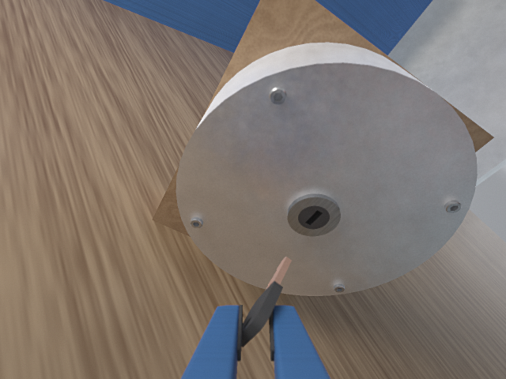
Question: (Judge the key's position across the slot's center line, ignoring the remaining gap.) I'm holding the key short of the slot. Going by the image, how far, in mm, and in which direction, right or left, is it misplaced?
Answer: 13.4 mm, left
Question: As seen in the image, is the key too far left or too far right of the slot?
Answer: Too far left
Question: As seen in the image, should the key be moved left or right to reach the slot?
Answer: Right
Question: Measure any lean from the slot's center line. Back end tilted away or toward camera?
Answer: toward
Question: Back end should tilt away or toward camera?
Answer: away
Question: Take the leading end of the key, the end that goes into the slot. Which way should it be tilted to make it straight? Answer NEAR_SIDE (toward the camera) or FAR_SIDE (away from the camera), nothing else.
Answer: NEAR_SIDE
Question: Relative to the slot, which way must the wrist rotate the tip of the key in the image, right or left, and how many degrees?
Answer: Left, 18 degrees
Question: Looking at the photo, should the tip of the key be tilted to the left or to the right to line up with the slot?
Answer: To the left.
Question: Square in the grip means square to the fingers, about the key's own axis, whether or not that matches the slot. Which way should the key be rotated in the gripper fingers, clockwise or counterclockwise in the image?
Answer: Counterclockwise
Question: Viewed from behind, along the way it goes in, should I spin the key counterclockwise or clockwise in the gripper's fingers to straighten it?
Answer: counterclockwise
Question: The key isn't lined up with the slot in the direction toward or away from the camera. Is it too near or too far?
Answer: Too far
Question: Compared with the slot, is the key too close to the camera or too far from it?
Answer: Too far
